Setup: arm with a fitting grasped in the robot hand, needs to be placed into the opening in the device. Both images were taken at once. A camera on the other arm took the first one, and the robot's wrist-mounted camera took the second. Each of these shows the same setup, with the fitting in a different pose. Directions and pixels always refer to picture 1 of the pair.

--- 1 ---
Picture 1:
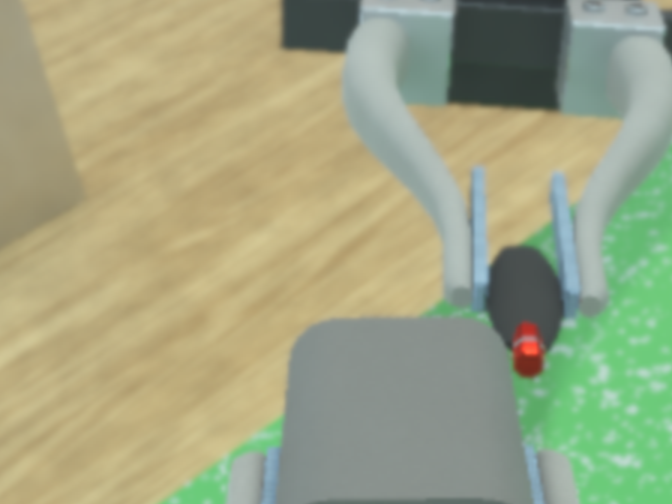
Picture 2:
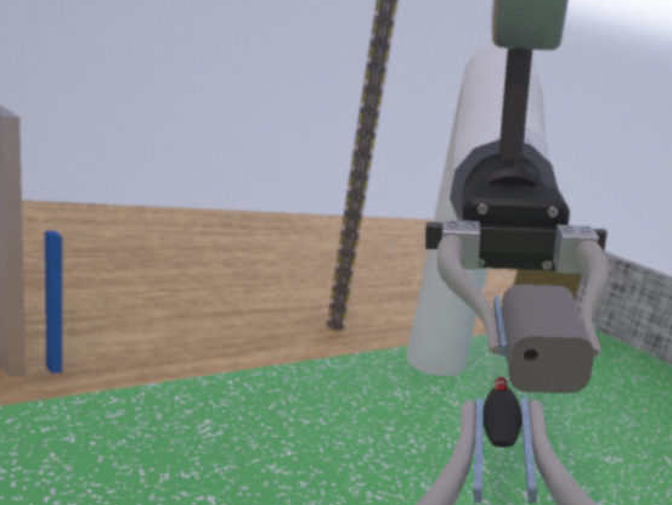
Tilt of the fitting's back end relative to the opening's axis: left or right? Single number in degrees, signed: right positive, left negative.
3
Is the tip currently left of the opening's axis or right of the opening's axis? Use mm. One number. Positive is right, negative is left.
9.0
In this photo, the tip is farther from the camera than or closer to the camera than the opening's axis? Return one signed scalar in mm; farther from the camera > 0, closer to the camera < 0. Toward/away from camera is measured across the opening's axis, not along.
6.0
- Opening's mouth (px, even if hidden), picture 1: [455, 368]
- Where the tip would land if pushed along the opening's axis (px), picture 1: [535, 400]
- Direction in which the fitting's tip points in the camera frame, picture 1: [-0.05, 0.50, -0.86]

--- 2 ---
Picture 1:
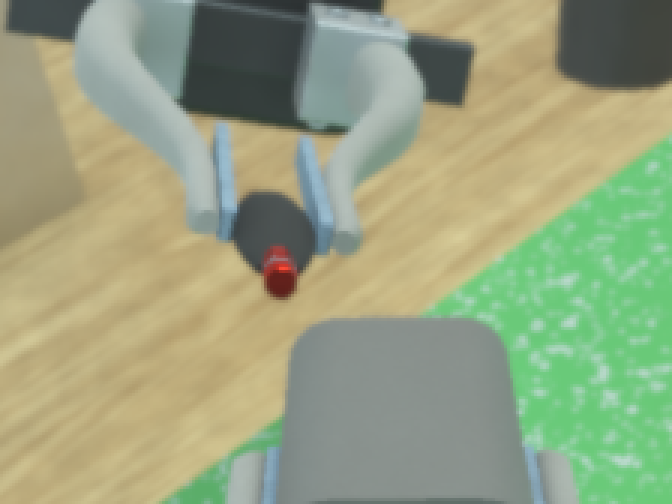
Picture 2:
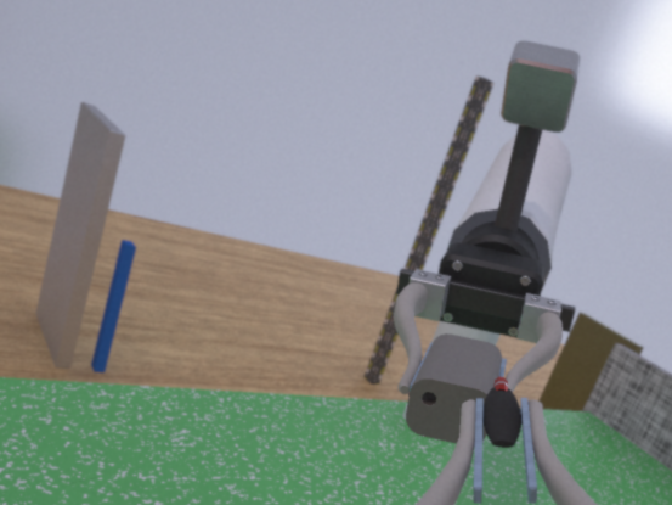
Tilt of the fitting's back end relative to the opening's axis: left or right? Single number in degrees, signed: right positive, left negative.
-6
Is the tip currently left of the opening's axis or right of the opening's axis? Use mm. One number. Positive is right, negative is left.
-20.6
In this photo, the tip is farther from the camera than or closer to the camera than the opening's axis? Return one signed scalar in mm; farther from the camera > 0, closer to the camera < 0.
-11.0
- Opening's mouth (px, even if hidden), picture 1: [455, 368]
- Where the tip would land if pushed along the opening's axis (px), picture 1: [281, 285]
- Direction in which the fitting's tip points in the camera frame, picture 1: [0.11, 0.41, -0.91]
